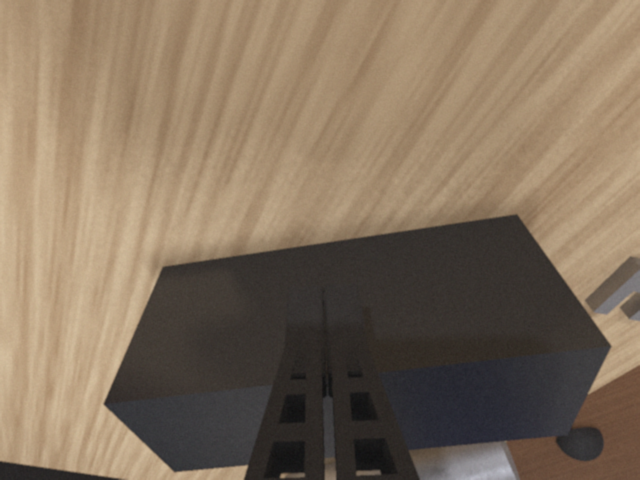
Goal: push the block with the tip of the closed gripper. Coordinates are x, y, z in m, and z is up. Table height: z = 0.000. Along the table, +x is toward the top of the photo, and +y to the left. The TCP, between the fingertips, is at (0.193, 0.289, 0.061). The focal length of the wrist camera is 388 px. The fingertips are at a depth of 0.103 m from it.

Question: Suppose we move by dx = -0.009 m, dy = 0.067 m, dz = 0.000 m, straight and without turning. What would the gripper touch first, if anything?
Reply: Nothing

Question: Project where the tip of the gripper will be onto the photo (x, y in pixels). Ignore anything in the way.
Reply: (84, 323)

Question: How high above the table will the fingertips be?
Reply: 0.061 m

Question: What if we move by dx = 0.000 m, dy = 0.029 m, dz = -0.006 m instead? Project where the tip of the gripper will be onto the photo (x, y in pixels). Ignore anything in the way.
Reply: (217, 283)

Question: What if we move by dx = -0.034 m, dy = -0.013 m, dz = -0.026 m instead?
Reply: (355, 308)

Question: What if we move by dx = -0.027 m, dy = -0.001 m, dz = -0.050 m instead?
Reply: (322, 251)

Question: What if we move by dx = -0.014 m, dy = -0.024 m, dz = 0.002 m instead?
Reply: (409, 336)

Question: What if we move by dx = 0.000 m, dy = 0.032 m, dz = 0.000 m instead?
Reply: (201, 299)

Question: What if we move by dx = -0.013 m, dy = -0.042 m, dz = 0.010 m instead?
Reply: (483, 356)
